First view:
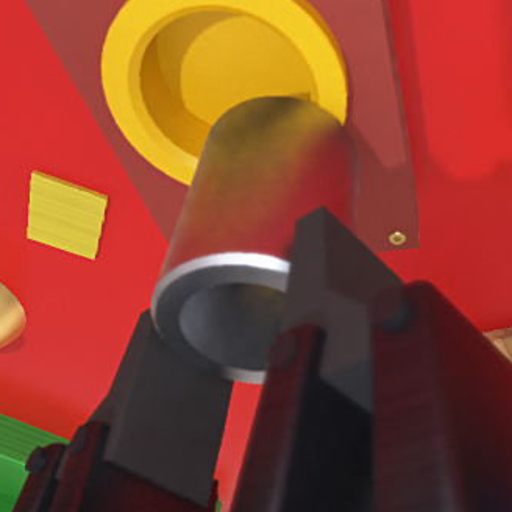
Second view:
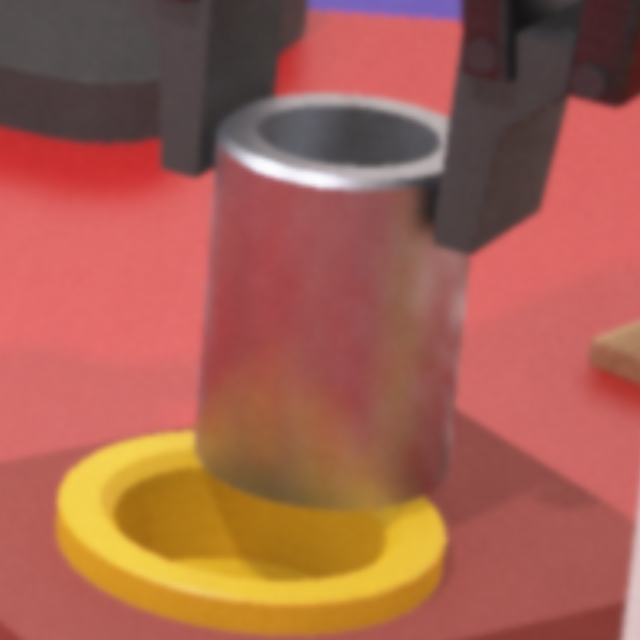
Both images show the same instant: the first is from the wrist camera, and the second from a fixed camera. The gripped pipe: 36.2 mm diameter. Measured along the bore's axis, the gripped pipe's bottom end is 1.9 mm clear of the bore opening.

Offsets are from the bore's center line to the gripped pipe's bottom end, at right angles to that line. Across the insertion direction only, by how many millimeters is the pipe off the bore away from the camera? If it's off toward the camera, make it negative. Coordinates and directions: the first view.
+11.1 mm

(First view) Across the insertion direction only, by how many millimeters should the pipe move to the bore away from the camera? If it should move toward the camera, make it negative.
-11.1 mm

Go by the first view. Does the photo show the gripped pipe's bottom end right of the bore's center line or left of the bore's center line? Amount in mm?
16.0 mm right

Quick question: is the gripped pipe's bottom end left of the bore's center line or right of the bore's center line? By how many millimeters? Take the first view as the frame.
16.0 mm right

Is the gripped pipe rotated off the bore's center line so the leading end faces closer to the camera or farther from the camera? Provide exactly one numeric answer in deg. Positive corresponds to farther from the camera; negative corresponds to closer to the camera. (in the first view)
1
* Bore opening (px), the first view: (223, 102)
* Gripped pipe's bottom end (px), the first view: (280, 166)
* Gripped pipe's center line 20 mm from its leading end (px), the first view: (270, 223)
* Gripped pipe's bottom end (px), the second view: (320, 455)
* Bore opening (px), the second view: (251, 511)
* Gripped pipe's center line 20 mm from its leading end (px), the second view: (332, 326)
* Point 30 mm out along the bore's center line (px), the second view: (273, 313)
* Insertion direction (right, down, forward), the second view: [-0.05, 0.93, 0.38]
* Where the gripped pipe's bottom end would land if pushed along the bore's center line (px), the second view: (319, 467)
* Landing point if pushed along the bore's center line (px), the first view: (281, 161)

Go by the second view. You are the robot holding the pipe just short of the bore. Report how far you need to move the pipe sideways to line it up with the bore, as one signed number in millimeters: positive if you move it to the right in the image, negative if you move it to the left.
-8.7 mm
